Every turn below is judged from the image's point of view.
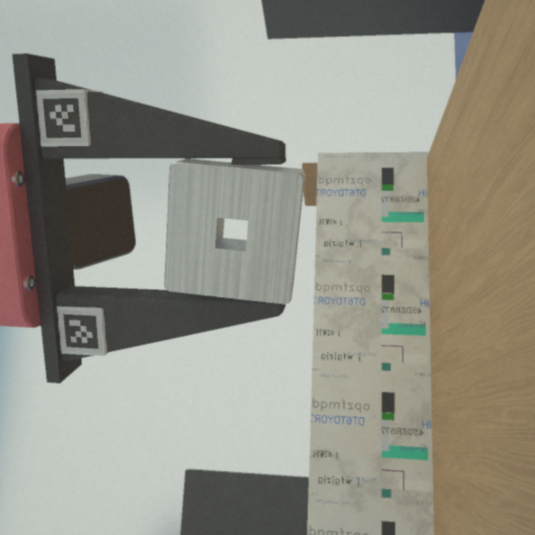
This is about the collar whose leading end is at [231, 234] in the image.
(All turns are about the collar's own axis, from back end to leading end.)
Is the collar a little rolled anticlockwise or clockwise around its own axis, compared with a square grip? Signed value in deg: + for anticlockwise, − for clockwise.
-5
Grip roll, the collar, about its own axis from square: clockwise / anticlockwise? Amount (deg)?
5 degrees clockwise
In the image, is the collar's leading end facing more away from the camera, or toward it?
toward
